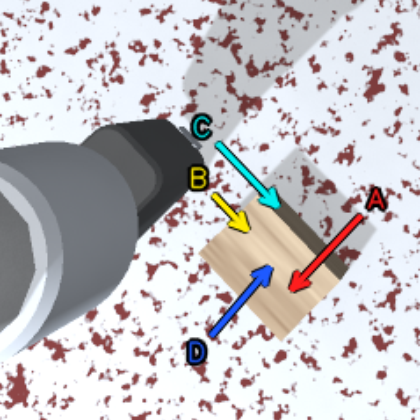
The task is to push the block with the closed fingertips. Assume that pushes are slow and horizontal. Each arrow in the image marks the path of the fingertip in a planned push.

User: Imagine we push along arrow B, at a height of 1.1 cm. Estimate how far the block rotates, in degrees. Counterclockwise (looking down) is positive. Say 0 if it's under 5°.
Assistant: 0
